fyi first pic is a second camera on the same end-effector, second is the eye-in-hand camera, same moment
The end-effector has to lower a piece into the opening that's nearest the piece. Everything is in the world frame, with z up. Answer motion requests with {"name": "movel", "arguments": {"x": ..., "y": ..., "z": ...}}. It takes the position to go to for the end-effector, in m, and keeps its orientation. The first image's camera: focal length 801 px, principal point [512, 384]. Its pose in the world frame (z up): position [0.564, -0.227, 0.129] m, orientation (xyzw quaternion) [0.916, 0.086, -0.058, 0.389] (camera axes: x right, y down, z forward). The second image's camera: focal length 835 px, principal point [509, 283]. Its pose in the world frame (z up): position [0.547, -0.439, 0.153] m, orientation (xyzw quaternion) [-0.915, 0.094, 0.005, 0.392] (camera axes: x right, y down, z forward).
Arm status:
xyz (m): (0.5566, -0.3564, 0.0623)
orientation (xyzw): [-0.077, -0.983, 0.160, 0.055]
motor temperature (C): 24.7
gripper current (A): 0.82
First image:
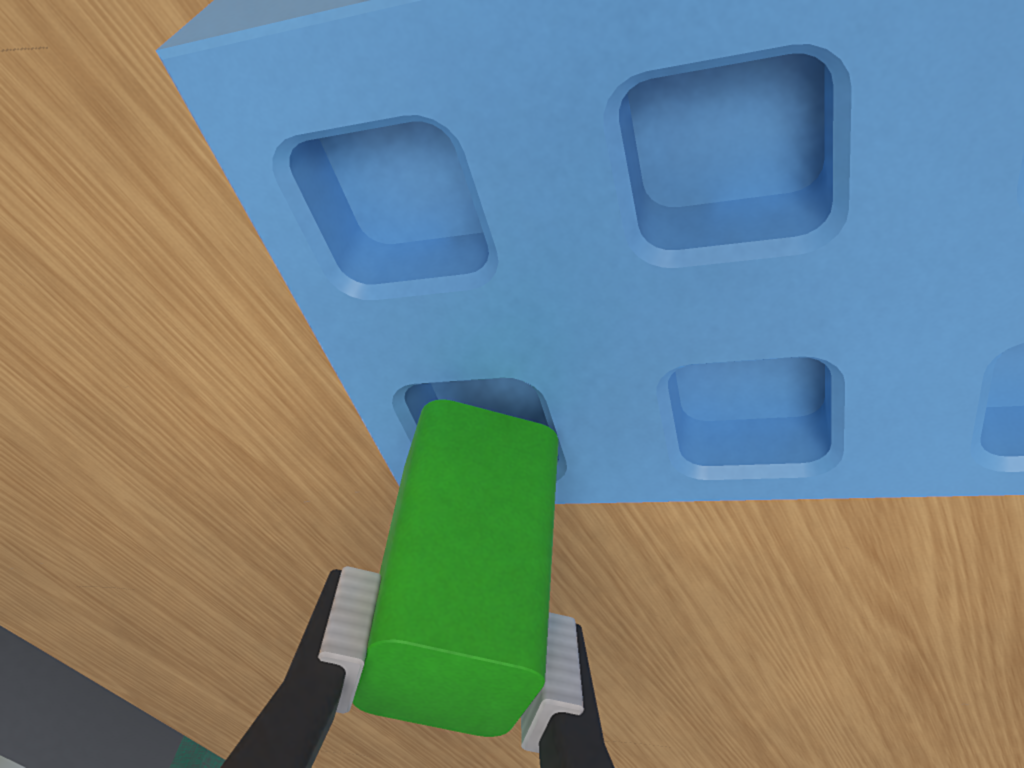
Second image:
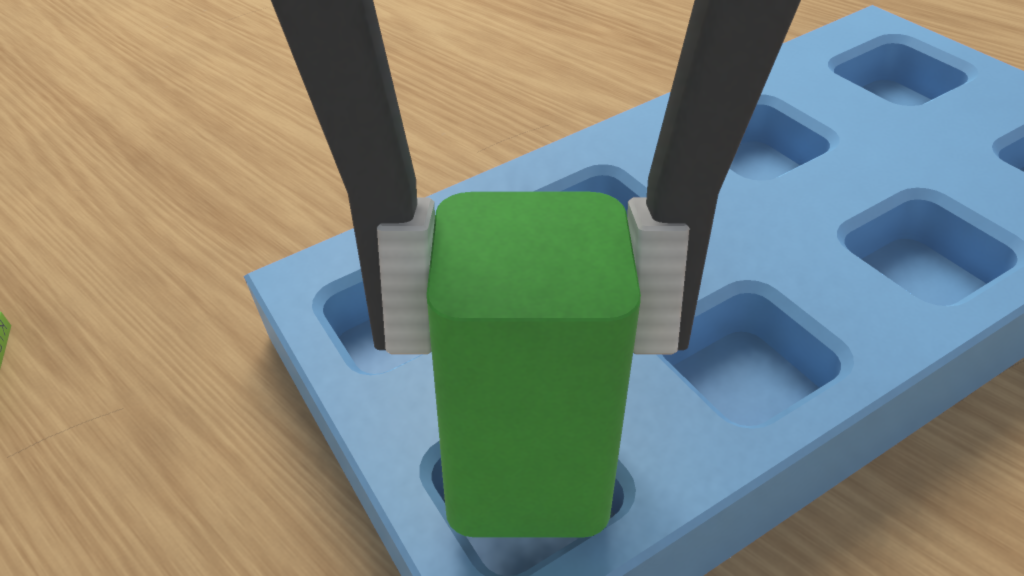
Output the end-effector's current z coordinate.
0.0623
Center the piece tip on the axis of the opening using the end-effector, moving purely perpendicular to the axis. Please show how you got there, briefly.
Now at (0.5566, -0.3564, 0.0623)
Move by (-0.0005, 0.0009, 0.0000)
x: 0.5566 - 0.0005 = 0.5561
y: -0.3564 + 0.0009 = -0.3555
z: 0.0623 + 0.0000 = 0.0623
=> {"name": "movel", "arguments": {"x": 0.5561, "y": -0.3555, "z": 0.0623}}
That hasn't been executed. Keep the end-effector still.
{"name": "movel", "arguments": {"x": 0.5566, "y": -0.3564, "z": 0.0623}}
